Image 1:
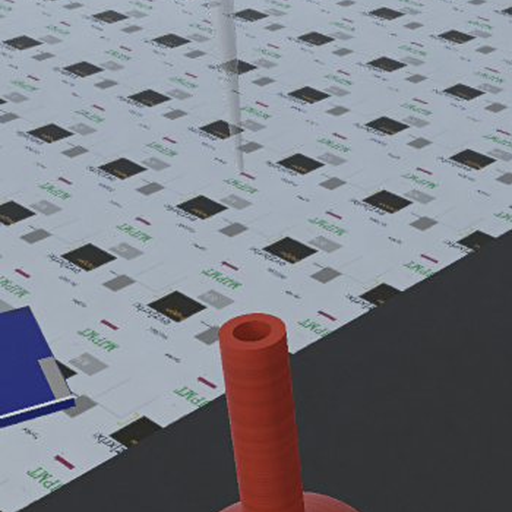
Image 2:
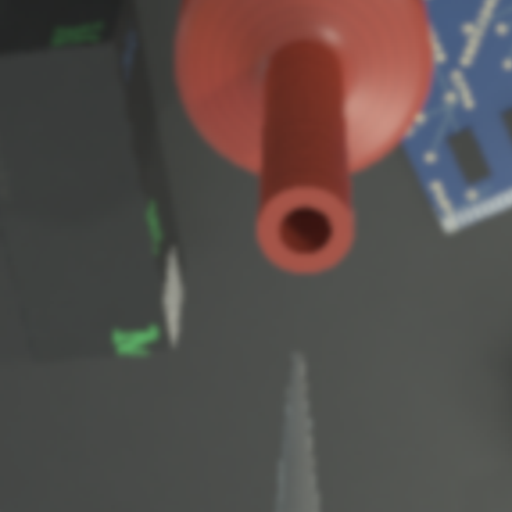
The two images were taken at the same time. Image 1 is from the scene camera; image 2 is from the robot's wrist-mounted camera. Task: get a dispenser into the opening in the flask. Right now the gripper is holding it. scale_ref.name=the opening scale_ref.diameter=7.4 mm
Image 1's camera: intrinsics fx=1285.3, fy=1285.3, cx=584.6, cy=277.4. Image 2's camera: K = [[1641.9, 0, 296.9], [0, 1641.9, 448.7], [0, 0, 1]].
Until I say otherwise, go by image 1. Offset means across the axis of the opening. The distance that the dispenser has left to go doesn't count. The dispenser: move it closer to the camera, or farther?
Closer

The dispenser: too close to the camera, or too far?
Too far

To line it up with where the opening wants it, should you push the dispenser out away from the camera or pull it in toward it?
Pull in

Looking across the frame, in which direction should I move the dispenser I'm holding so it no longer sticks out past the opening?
To the left.
